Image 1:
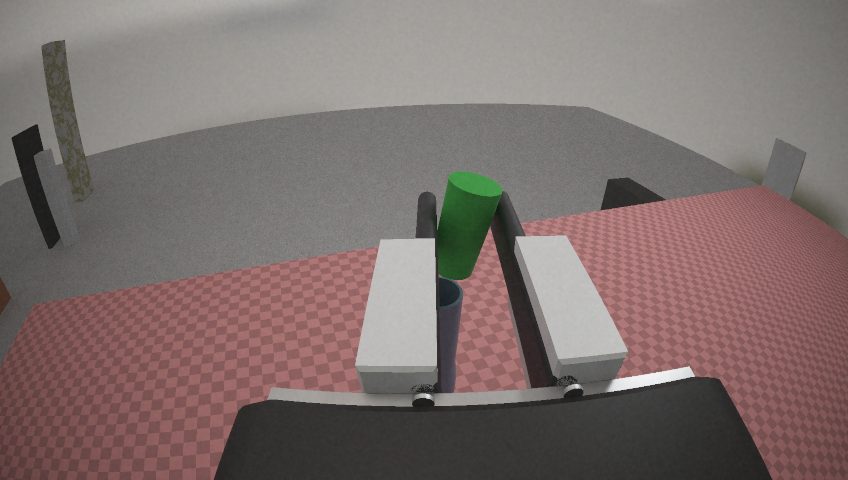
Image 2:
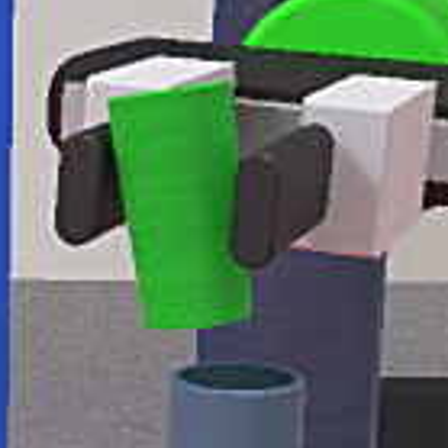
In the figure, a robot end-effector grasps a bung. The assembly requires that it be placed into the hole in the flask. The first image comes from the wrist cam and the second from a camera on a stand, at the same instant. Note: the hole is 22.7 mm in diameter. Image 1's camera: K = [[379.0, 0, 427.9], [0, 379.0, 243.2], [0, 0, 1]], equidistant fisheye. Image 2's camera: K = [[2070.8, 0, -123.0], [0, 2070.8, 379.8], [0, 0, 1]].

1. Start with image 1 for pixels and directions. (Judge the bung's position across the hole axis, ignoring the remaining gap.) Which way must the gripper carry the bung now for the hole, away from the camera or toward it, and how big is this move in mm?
Toward the camera, 5.4 mm.
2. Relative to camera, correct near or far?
Near
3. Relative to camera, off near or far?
Far
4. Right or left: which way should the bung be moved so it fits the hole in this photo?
left
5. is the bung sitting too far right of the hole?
yes
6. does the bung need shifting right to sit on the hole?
no
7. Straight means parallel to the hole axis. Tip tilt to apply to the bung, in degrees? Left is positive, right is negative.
-10°
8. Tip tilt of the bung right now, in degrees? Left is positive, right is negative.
+10°
